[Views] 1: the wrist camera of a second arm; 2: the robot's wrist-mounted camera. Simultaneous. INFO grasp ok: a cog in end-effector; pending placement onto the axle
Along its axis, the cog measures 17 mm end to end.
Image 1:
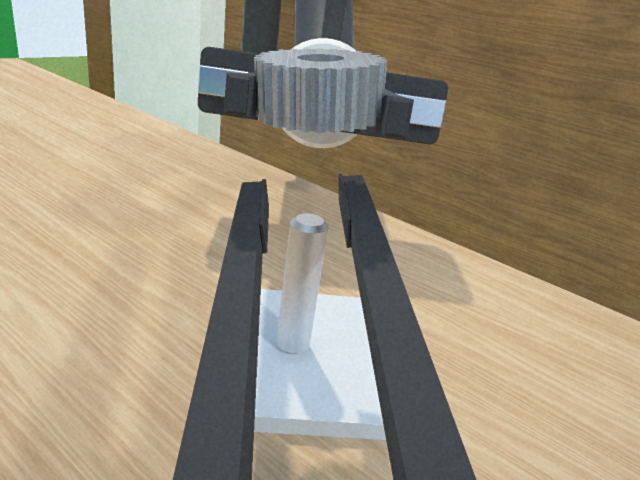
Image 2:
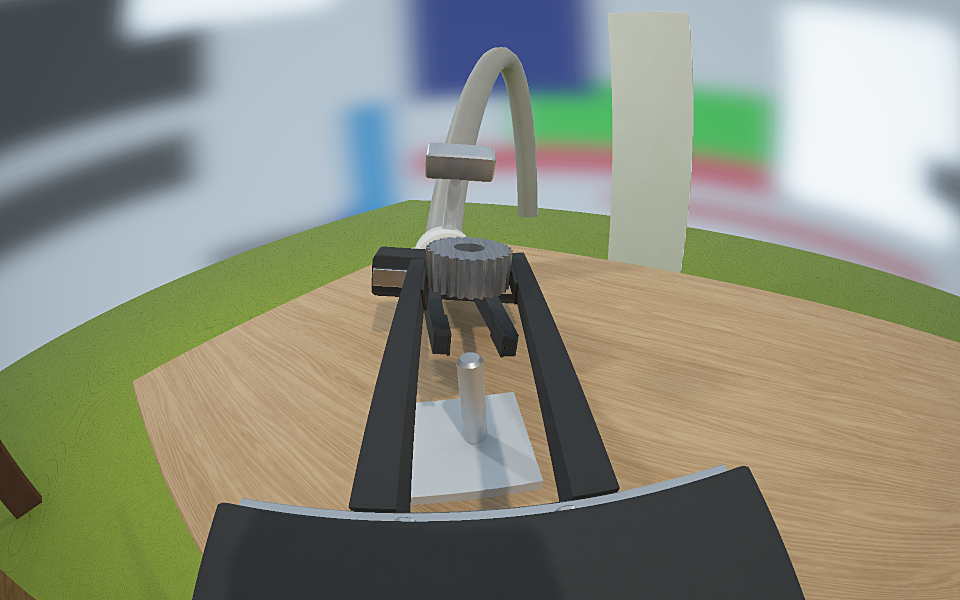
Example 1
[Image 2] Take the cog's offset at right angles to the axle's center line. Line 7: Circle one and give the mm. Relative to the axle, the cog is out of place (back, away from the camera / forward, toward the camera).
Back, away from the camera, 5.0 mm
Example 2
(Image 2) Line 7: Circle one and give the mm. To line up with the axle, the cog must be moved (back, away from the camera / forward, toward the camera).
Forward, toward the camera, 5.0 mm
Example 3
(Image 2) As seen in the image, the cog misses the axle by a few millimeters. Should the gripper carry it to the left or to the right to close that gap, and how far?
To the left, 1.6 mm
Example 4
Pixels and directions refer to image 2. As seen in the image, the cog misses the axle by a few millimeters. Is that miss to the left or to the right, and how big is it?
To the right, 1.6 mm
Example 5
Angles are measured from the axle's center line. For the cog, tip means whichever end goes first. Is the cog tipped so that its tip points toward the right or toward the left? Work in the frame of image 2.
Its tip points toward the left.
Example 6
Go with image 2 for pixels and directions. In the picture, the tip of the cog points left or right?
left
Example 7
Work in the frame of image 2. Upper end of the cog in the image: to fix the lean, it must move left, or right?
left
